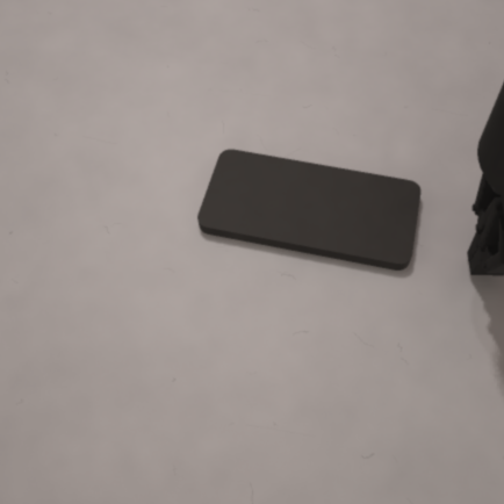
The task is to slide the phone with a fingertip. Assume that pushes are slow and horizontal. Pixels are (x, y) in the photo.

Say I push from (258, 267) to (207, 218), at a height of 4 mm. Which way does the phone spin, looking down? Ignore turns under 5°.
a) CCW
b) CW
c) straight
b
